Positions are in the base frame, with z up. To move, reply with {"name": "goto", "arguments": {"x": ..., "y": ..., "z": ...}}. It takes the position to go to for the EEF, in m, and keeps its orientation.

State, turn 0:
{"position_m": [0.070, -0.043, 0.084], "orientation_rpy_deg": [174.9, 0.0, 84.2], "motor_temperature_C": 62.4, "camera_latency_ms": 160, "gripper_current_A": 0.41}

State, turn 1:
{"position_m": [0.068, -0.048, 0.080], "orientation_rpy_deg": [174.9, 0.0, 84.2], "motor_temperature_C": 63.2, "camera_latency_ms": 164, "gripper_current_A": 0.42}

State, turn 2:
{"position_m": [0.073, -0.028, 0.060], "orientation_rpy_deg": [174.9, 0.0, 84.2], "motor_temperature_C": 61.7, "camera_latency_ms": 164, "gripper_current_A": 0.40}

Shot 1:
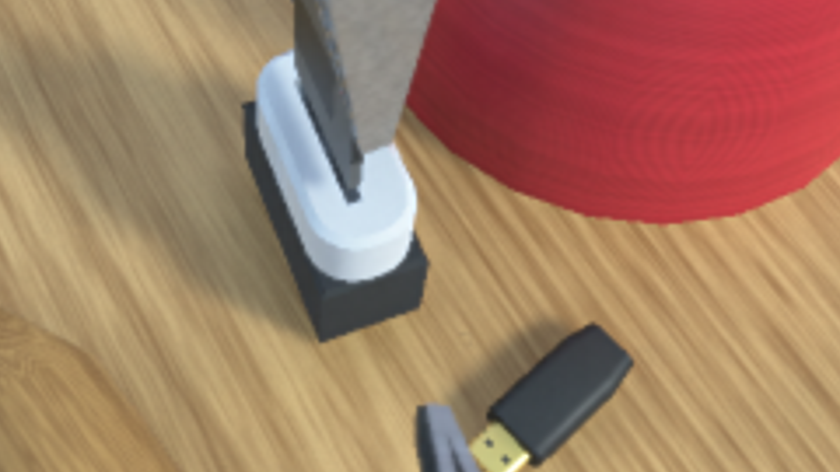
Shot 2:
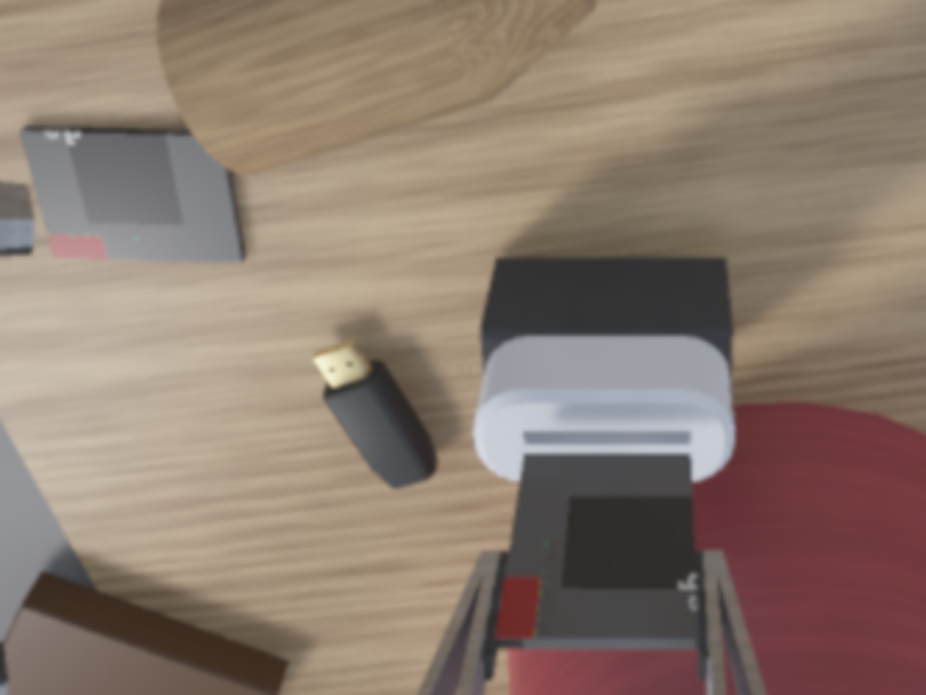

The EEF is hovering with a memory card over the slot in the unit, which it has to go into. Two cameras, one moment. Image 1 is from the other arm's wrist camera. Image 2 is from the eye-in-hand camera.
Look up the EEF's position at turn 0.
[0.070, -0.043, 0.084]

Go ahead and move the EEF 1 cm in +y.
{"name": "goto", "arguments": {"x": 0.073, "y": -0.018, "z": 0.060}}

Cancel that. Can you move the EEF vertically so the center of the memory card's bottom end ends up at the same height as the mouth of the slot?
{"name": "goto", "arguments": {"x": 0.073, "y": -0.028, "z": 0.056}}
